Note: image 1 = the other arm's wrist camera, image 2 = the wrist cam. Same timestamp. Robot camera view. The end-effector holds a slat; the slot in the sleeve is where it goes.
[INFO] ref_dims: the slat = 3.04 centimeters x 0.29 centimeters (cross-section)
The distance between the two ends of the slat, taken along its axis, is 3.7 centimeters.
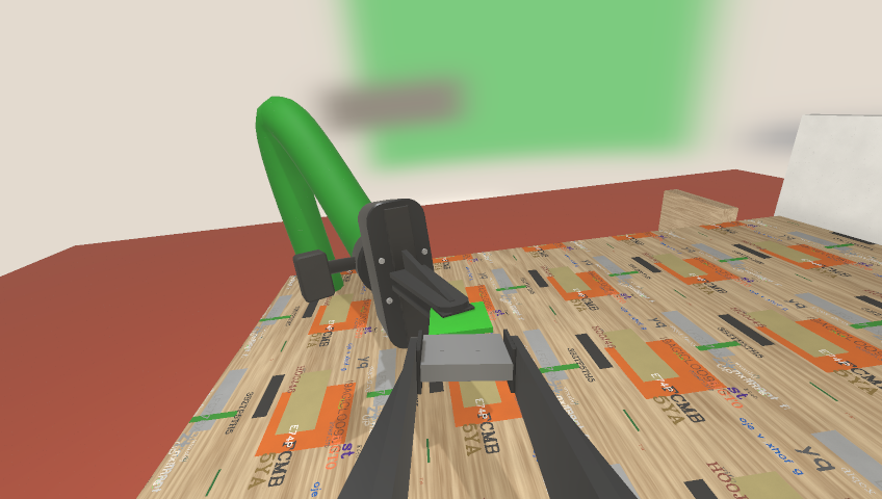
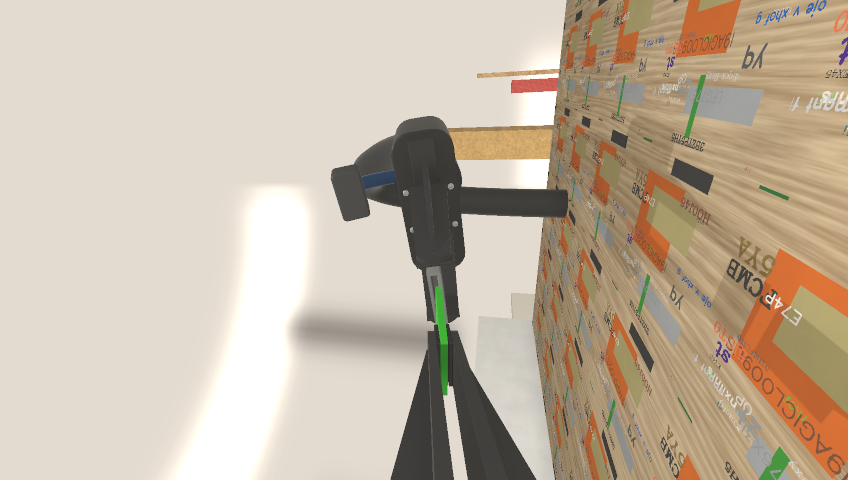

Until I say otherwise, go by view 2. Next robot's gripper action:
Roll the slat 7° counterclockwise, as seen from its back end. Then slide it straight in.
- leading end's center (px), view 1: [461, 333]
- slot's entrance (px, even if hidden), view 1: [462, 341]
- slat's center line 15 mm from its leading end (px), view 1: [459, 321]
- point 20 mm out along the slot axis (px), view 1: [459, 323]
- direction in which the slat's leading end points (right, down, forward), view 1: [0.01, 0.18, -0.98]
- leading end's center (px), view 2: [438, 310]
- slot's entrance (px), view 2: [437, 300]
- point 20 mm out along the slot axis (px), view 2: [440, 327]
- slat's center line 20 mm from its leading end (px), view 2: [441, 340]
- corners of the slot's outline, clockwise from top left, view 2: [430, 276], [437, 275], [444, 321], [438, 322]
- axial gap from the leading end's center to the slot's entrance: 8 mm
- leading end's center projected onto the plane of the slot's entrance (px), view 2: [437, 300]
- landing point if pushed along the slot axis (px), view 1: [462, 341]
